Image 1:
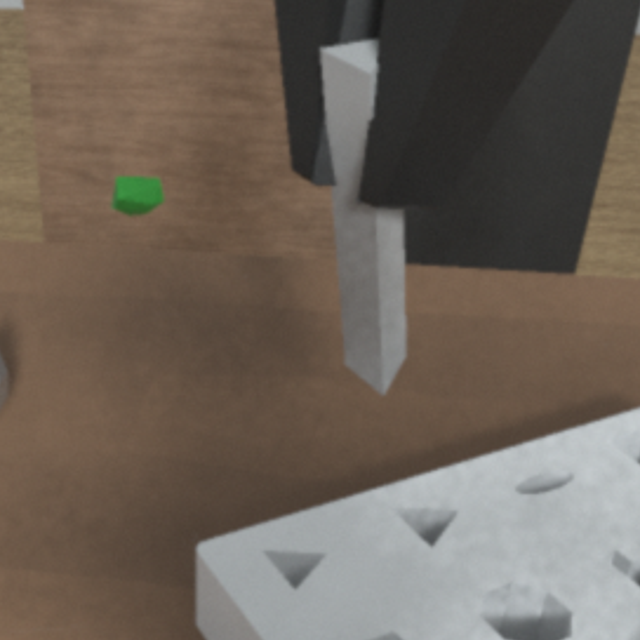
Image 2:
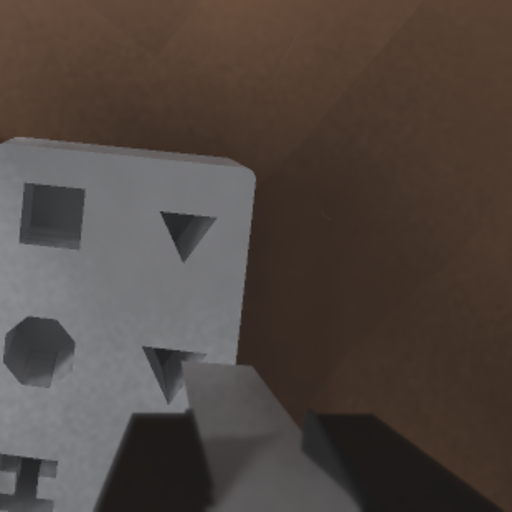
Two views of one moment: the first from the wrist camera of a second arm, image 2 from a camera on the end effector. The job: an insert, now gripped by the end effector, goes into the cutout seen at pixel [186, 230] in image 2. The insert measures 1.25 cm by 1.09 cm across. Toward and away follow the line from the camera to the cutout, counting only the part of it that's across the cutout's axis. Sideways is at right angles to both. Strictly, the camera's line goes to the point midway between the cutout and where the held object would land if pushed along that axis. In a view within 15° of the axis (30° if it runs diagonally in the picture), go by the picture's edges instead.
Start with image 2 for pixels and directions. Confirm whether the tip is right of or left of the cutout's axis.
left
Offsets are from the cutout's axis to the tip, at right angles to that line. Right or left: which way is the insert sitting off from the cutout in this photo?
left
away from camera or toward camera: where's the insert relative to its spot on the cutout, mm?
away from camera, 15.6 mm
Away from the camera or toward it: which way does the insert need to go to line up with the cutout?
toward
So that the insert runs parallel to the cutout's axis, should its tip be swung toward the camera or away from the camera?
toward
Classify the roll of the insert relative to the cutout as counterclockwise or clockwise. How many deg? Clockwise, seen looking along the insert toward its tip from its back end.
counterclockwise, 5°
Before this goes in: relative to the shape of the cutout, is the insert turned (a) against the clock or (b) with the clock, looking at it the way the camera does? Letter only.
a
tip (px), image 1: (378, 372)
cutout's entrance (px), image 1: (294, 564)
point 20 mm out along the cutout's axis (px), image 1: (301, 492)
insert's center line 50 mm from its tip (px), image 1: (367, 150)
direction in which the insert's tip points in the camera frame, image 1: [0.16, 0.66, 0.74]
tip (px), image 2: (216, 385)
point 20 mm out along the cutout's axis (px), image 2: (198, 252)
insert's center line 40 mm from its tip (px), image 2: (251, 472)
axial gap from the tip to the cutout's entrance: 44.6 mm
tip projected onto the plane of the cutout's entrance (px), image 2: (184, 296)
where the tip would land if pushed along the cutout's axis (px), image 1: (355, 540)
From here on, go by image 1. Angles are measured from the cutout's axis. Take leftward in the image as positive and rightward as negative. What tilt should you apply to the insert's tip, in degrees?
8°
